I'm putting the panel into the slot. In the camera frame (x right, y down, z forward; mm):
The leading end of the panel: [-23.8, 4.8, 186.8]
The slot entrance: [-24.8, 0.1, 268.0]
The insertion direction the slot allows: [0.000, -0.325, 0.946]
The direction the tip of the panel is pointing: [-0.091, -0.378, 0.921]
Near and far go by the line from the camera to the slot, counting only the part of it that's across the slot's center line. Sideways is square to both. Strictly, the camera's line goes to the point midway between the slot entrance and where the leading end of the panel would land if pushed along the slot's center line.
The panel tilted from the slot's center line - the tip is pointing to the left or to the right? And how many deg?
6 degrees left

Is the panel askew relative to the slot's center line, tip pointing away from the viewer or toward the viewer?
toward

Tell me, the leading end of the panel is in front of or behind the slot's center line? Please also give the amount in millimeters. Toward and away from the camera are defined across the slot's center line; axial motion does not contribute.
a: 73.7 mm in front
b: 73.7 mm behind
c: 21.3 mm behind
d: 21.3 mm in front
d
